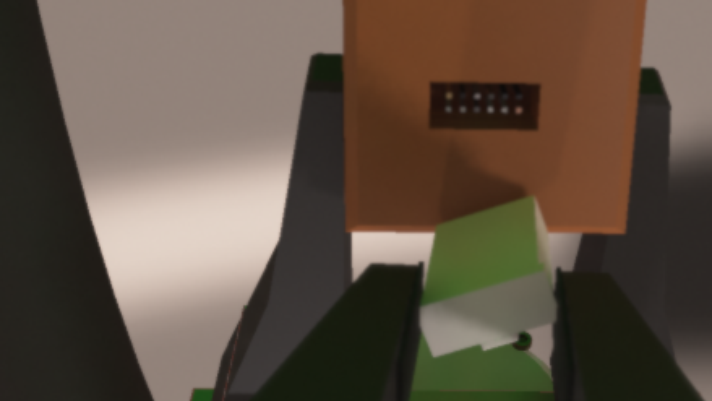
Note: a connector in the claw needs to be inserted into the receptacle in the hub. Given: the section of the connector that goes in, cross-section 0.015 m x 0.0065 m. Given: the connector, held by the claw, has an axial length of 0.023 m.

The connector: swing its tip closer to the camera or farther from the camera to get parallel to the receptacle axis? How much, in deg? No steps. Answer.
1 degree closer
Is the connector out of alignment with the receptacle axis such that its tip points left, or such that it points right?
Right
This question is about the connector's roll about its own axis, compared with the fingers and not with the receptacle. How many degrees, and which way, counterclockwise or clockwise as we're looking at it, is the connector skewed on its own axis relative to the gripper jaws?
21 degrees counterclockwise
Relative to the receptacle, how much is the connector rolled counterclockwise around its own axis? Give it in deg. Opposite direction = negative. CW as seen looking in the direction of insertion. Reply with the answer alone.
21
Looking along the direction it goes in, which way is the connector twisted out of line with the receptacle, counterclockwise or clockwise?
It's twisted 21° counterclockwise out of line.
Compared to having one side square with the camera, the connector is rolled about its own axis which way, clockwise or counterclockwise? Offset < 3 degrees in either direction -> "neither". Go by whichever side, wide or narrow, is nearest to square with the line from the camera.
Counterclockwise
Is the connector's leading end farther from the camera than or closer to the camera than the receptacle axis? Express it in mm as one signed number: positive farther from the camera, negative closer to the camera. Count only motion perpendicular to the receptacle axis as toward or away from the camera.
18.3
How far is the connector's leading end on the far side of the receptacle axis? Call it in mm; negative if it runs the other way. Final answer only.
18.3
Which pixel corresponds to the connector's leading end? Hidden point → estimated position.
[492, 228]
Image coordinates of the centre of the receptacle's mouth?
[484, 106]
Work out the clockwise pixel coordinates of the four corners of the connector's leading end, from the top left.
[436, 224], [534, 194], [548, 233], [451, 262]
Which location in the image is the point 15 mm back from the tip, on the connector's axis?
[489, 280]
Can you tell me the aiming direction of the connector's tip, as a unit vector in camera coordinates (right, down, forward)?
[0.03, -0.29, 0.96]
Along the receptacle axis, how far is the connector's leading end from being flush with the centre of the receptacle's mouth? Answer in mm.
1.1 mm
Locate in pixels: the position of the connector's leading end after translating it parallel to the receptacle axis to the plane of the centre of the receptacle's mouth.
[491, 225]
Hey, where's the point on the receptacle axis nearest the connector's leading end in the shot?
[485, 108]
